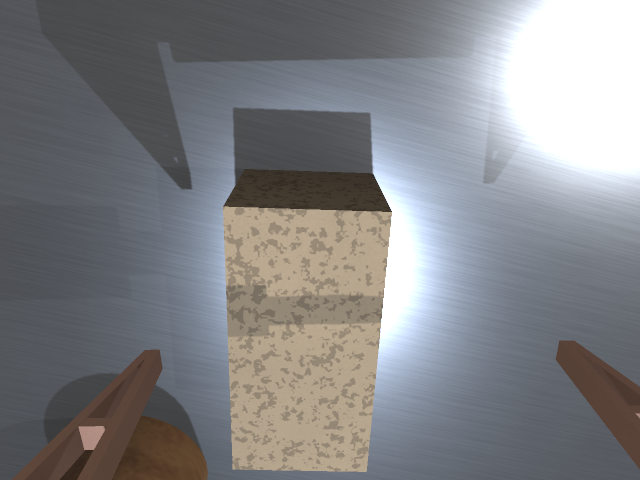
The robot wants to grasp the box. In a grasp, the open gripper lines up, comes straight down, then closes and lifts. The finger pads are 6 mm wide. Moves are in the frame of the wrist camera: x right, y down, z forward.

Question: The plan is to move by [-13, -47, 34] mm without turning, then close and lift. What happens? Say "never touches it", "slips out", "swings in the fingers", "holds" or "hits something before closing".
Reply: holds

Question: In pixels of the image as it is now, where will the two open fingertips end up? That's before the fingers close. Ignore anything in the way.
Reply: [157, 185] and [464, 179]

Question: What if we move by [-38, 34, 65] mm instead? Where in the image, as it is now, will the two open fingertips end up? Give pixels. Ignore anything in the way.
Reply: [117, 405] and [373, 399]

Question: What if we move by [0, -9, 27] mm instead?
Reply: [190, 306] and [514, 299]

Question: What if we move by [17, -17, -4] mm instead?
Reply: [227, 290] and [635, 281]

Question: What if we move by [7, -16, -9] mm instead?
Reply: [180, 298] and [608, 288]

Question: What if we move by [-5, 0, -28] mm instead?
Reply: [82, 396] and [601, 384]
